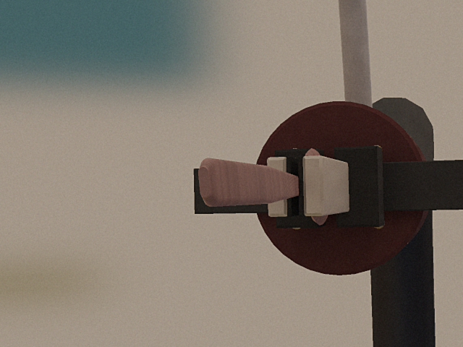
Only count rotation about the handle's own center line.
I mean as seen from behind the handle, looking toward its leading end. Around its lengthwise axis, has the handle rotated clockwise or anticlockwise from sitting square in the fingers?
clockwise
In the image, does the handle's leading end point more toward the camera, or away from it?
toward
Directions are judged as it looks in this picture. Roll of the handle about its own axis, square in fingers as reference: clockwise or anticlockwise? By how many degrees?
5° anticlockwise
